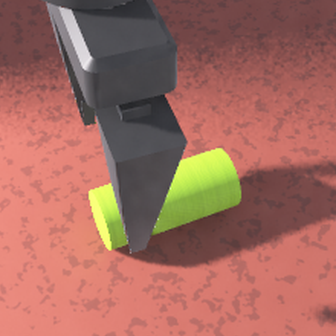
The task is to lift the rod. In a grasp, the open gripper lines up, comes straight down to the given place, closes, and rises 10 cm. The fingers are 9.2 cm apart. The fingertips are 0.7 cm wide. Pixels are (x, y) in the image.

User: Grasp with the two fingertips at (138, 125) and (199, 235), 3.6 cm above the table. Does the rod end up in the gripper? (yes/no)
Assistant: no
